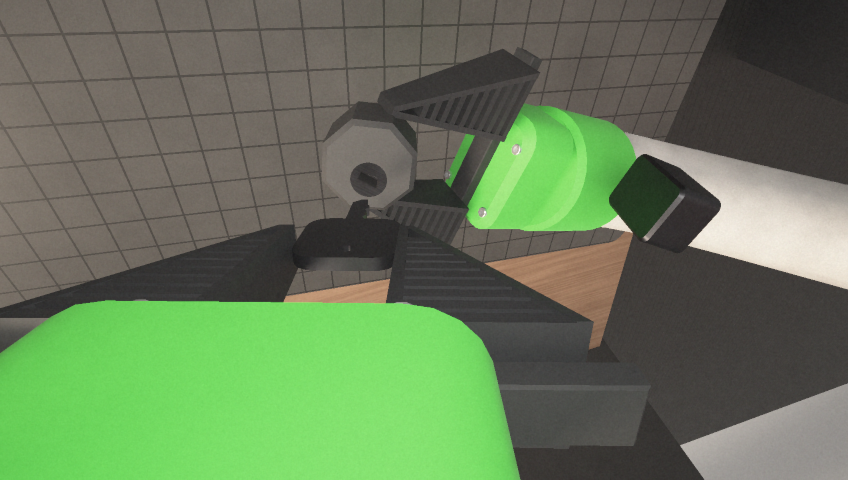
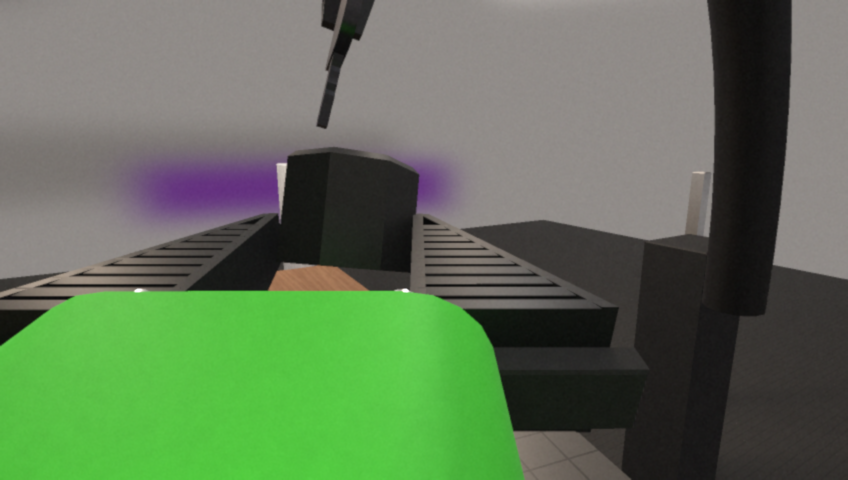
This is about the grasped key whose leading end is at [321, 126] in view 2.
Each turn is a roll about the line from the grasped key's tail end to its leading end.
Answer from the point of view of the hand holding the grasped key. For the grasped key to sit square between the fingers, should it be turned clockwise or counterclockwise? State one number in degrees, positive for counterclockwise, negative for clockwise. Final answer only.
0
